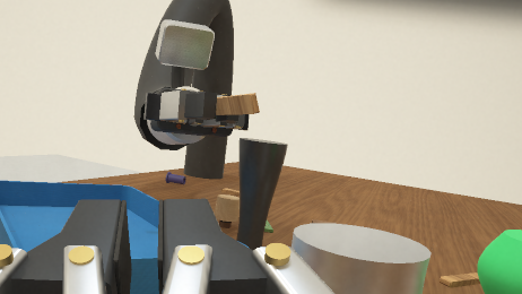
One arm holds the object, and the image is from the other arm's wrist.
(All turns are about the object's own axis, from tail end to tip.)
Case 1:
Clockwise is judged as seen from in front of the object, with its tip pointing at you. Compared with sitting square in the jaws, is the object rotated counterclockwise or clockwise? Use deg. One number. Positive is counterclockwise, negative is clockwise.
20

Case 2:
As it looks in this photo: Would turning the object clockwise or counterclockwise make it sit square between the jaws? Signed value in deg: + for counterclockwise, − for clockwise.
-20

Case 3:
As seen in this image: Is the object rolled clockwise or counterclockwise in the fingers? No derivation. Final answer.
Counterclockwise

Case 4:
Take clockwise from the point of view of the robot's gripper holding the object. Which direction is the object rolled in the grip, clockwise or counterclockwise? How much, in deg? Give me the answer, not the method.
20° clockwise
